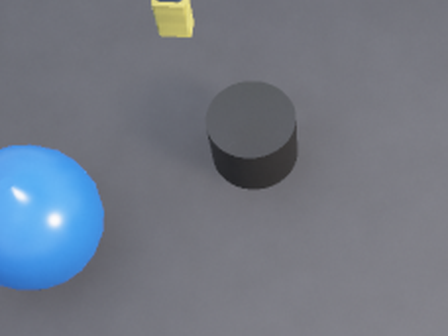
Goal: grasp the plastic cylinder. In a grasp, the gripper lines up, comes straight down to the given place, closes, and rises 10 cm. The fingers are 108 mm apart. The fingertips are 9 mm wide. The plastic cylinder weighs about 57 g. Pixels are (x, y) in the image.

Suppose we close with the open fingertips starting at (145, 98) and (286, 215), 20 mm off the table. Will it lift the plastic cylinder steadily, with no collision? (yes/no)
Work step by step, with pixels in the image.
Way in: clear.
The fingers overlap it by 15 mm from their tips.
They only catch its edge, so the first finger pushes it aside.
Answer: no
